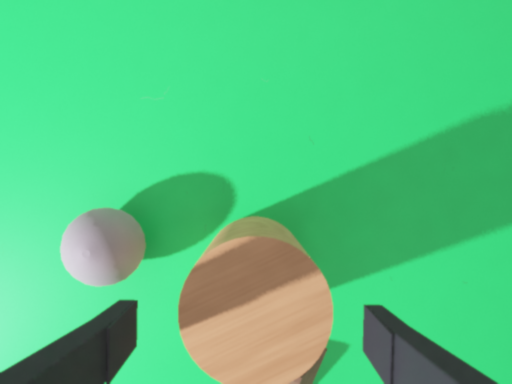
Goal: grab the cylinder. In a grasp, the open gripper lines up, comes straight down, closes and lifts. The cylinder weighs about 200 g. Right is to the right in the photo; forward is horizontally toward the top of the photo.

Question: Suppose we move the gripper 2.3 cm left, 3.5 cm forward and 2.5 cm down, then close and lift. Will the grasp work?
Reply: No.
